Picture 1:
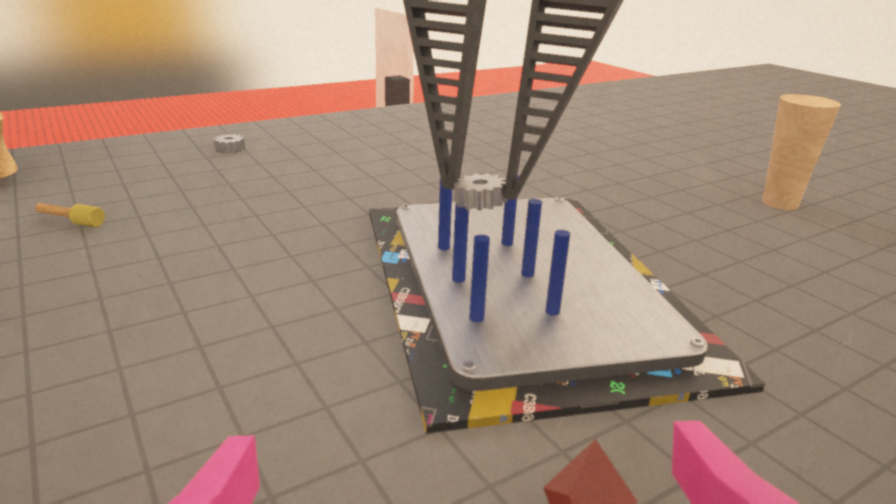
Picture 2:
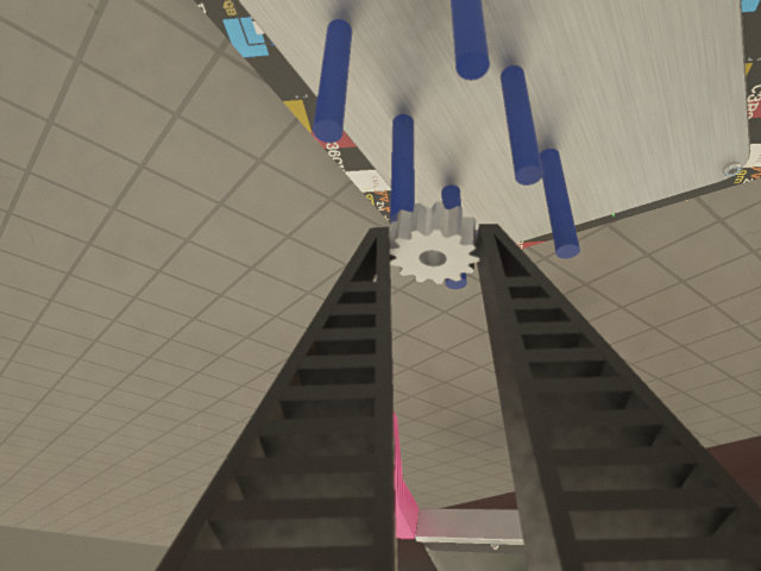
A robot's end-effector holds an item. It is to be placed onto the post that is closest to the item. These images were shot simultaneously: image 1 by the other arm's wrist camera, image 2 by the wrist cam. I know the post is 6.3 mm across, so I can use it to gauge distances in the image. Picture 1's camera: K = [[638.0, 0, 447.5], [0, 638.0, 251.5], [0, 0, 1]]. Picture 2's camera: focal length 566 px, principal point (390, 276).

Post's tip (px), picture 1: (462, 205)
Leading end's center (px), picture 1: (480, 201)
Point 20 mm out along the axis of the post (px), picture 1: (464, 159)
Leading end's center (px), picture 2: (434, 231)
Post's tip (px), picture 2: (402, 220)
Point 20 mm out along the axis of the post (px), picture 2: (402, 287)
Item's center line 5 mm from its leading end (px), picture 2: (433, 247)
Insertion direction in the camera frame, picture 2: [0.02, -0.83, 0.56]
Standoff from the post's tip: 3 mm
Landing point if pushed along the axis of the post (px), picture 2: (434, 221)
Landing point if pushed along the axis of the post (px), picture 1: (480, 208)

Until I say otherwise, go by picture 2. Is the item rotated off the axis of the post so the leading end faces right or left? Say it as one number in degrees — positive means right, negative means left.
5

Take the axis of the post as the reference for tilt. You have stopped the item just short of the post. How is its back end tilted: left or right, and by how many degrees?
Left, 5°

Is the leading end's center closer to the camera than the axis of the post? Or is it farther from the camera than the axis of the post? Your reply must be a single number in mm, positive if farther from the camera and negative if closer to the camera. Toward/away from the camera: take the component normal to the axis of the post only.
1
